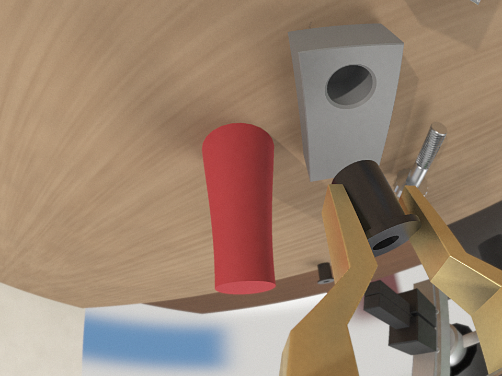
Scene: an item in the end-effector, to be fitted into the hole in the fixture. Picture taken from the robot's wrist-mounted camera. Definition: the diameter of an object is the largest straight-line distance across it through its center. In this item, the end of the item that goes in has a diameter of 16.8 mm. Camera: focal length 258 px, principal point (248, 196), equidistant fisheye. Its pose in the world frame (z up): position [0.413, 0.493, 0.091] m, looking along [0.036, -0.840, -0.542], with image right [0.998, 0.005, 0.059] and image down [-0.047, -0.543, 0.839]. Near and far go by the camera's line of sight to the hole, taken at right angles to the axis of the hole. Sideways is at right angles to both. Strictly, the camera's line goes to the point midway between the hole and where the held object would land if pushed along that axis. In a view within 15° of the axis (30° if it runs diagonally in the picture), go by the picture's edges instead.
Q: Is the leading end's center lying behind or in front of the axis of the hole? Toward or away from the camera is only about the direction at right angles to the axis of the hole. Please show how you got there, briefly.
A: Leading end at (355, 178), hole at (351, 87)
Gap along the axis ≈ 28.5 mm
Pushed straight in, it lands at (332, 118)
Its miss has a component of 19.7 px away from the viewer
Scale that way ≈ 2.03 px/mm
Offset = 19.7 / 2.03 = 9.7 mm
Answer: Behind

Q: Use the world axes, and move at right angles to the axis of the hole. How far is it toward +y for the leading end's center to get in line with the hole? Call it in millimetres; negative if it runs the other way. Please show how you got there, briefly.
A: Move to the right ≈ 11.7 mm, along [0.81, 0.59, 0.00]
Move away from the viewer ≈ -9.7 mm, along [0.59, -0.81, 0.00]
y: 11.7 × 0.59 + -9.7 × -0.81 = 14.8 mm
Answer: +14.8

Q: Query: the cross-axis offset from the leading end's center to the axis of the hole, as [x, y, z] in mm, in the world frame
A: [3.8, 14.7, 0.0]

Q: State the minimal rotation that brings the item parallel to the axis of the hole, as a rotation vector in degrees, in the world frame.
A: [2, -7, 0]

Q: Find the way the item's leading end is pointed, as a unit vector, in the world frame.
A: [-0.11, -0.04, -0.99]

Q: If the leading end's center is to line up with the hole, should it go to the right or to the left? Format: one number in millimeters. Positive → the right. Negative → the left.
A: +11.7

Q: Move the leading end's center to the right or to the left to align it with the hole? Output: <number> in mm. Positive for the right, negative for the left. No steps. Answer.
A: +11.7

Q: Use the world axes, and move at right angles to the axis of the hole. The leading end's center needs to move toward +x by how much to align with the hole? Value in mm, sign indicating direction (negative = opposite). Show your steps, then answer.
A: Move to the right ≈ 11.7 mm, along [0.81, 0.59, 0.00]
Move away from the viewer ≈ -9.7 mm, along [0.59, -0.81, 0.00]
x: 11.7 × 0.81 + -9.7 × 0.59 = 3.8 mm
Answer: +3.8
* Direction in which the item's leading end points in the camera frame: [-0.17, -0.80, 0.57]
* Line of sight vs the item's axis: 60 deg
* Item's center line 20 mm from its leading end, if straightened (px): (373, 236)
